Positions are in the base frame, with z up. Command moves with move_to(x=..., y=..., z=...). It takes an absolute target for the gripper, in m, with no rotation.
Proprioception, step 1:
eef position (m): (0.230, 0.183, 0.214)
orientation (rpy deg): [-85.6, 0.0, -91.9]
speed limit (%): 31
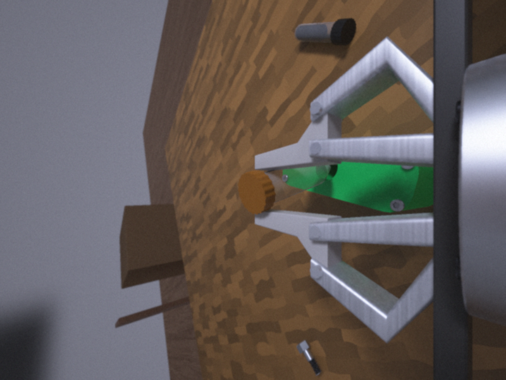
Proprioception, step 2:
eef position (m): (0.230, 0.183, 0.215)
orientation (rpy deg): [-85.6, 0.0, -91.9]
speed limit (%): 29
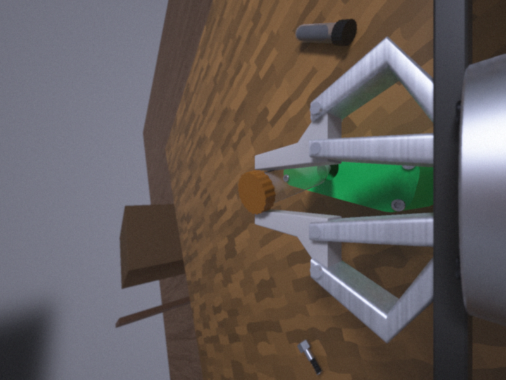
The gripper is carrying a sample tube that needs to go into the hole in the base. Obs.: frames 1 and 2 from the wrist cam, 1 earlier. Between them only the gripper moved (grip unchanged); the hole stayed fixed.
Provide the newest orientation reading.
[-85.6, 0.0, -91.9]
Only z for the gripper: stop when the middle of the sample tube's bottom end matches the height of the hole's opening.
move_to(x=0.230, y=0.183, z=0.213)
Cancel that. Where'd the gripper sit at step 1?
(0.230, 0.183, 0.214)
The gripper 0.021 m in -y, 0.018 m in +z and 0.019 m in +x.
move_to(x=0.249, y=0.162, z=0.233)
